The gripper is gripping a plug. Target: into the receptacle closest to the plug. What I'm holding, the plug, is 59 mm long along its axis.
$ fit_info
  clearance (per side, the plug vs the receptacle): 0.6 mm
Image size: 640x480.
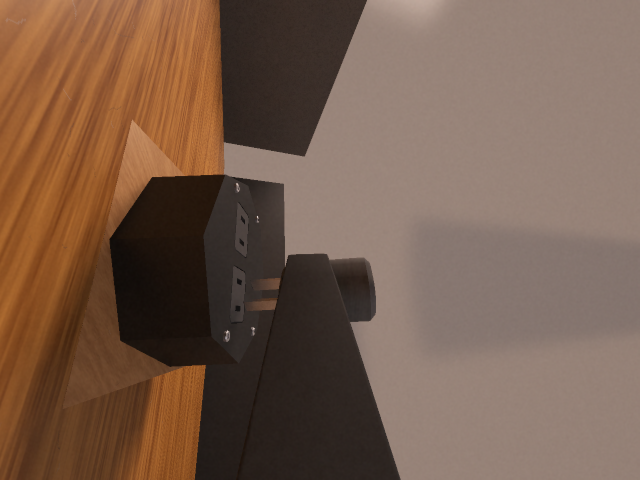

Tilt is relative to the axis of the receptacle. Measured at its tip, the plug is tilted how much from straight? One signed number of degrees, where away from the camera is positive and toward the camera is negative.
+5.7°
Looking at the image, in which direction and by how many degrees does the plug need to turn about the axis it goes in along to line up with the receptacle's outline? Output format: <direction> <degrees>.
counterclockwise 36.1
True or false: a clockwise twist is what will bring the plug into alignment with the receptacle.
False
